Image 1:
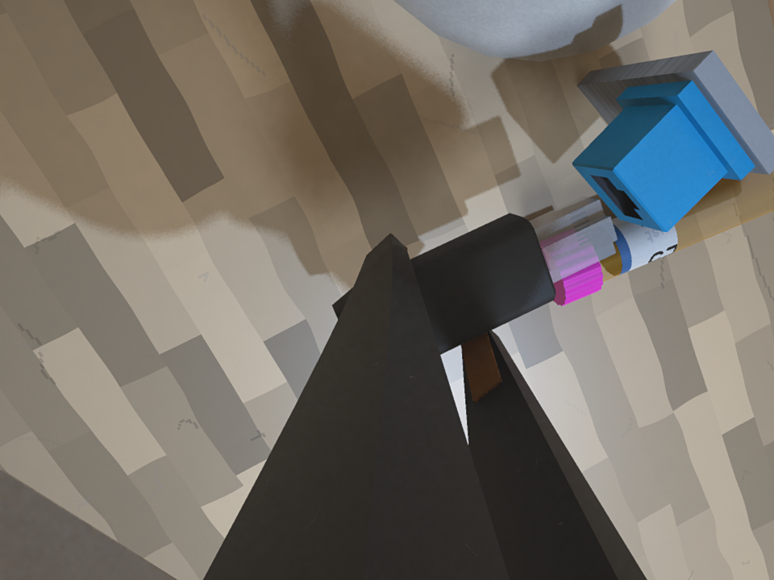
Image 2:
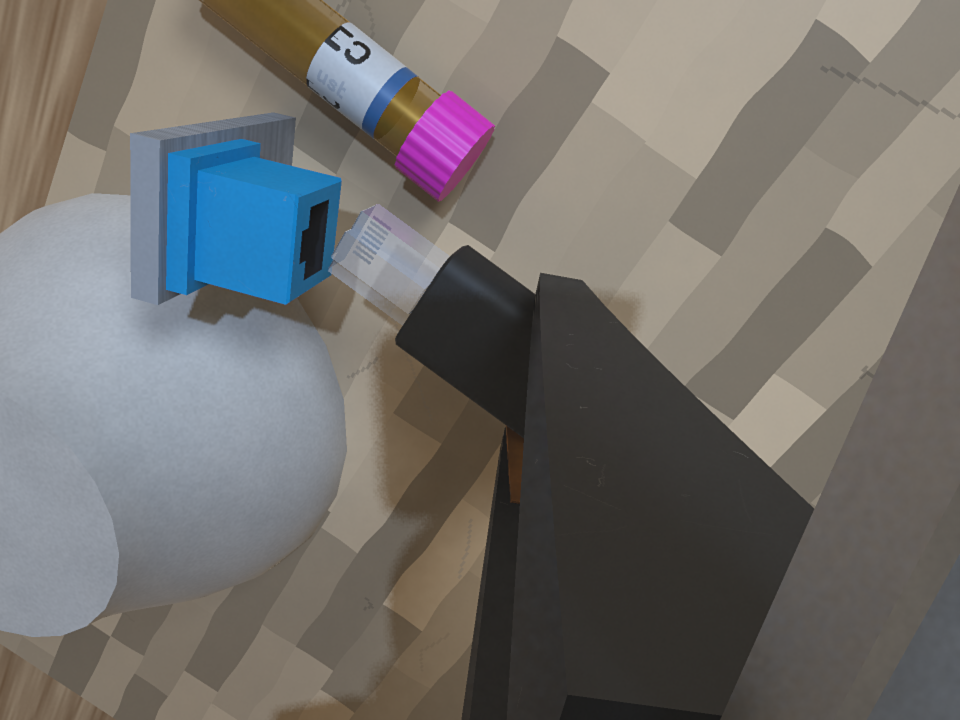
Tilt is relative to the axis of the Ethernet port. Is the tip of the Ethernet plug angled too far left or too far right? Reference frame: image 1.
Too far right
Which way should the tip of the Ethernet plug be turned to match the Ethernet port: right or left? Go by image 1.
Left
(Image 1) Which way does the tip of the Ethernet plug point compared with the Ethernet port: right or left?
Right
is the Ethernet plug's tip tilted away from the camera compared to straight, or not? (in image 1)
yes
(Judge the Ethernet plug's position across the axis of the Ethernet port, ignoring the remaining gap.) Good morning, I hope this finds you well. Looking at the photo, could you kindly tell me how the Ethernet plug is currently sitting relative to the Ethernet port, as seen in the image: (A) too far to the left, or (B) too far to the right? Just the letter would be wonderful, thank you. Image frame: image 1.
B
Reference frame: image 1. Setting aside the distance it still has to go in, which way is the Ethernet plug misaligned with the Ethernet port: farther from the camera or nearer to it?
Farther
